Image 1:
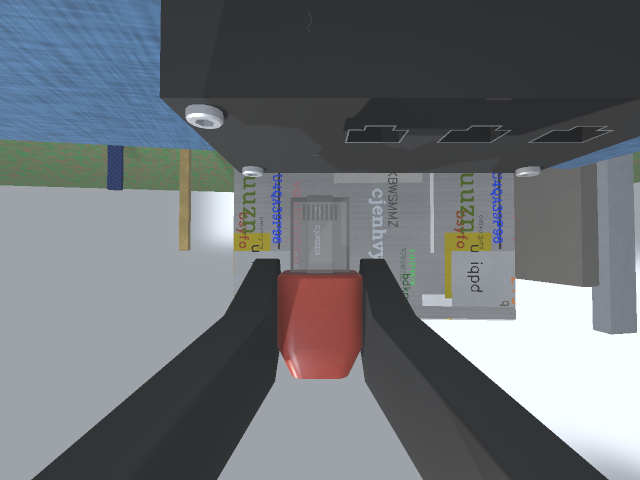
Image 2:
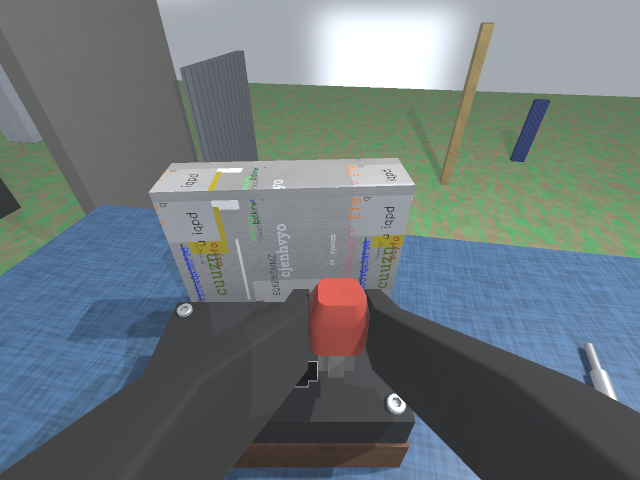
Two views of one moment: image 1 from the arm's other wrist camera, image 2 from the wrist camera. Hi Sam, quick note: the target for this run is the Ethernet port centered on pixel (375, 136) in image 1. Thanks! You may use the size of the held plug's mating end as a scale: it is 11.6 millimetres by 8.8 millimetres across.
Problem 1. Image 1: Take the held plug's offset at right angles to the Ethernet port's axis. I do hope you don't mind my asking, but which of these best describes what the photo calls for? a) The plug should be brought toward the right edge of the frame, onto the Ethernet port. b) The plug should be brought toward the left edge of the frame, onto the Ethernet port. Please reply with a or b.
a
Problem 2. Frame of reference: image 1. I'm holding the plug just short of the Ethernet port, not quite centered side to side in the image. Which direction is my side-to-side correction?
Rightward.
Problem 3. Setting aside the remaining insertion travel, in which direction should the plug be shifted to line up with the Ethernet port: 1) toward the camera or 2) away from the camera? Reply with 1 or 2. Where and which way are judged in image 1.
2
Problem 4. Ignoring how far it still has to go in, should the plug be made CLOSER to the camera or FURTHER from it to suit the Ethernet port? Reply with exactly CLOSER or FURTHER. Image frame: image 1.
FURTHER
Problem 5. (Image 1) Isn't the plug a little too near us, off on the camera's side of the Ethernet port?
Yes
